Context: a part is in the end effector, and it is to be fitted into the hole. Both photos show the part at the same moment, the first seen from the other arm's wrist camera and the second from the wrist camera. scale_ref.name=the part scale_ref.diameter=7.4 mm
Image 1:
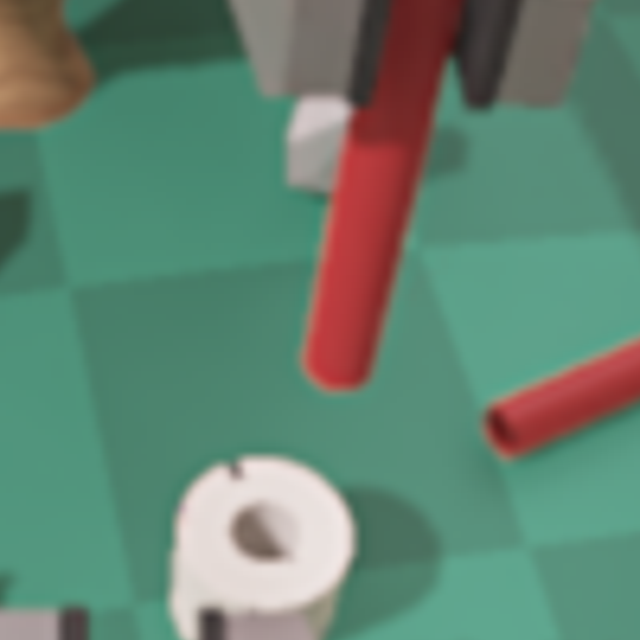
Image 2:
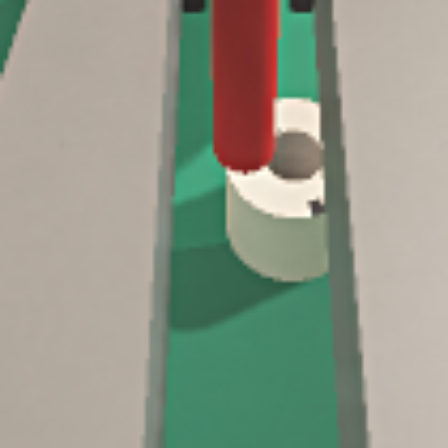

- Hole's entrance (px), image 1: [265, 531]
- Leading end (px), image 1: [339, 363]
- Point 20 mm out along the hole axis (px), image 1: [283, 427]
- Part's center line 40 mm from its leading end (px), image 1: [399, 78]
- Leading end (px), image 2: [244, 147]
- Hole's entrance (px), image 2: [293, 155]
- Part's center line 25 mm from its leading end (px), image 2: [245, 13]
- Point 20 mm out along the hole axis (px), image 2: [299, 65]
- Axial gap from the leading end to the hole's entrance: 17 mm
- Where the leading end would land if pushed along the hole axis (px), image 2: [243, 223]
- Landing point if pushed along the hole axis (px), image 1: [319, 454]
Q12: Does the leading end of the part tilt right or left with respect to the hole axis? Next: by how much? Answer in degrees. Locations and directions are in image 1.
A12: Left, 0.1°
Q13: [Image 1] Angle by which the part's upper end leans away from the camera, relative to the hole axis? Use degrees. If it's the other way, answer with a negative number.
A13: -0.2
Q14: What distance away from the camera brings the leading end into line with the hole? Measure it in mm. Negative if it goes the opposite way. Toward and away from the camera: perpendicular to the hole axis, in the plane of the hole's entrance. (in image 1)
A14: -12
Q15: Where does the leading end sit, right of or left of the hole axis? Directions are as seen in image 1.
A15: Right
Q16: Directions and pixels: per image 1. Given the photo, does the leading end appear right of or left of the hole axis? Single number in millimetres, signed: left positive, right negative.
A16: -4
